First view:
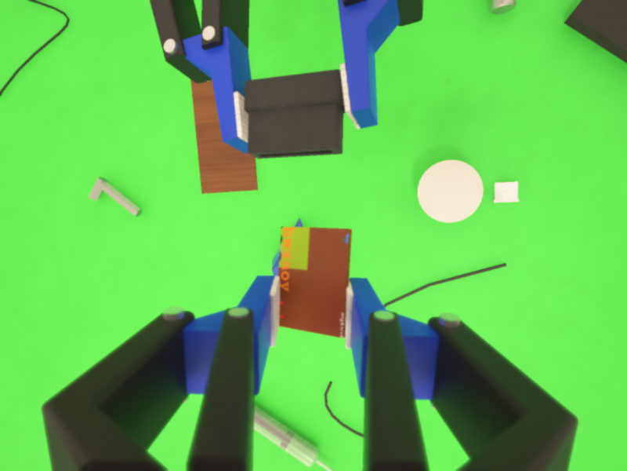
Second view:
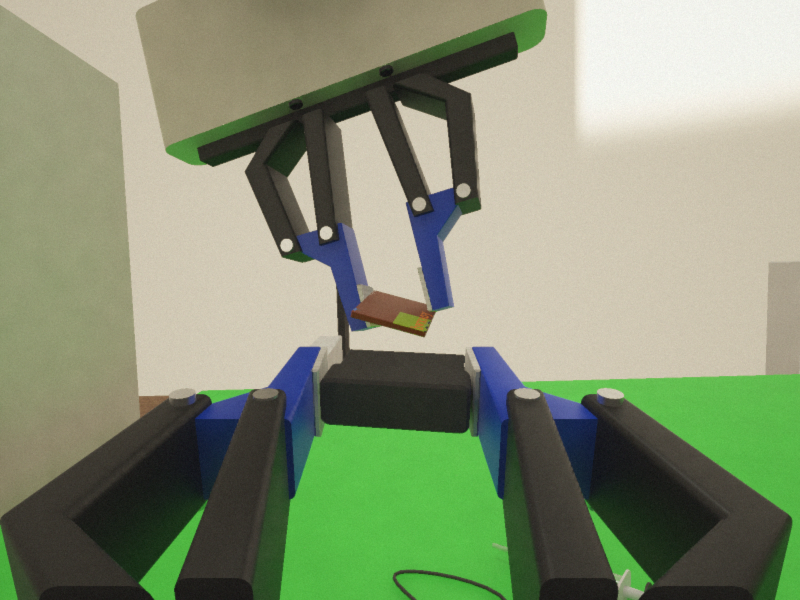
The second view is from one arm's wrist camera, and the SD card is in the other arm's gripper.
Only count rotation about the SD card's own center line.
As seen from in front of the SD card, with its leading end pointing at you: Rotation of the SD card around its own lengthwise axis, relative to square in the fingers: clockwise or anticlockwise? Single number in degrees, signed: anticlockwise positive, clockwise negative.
-30

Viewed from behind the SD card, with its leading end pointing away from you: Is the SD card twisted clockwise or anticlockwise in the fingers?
Anticlockwise

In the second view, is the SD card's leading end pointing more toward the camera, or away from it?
Toward

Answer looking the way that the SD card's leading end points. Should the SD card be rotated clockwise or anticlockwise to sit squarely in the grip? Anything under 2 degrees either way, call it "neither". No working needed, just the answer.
Clockwise
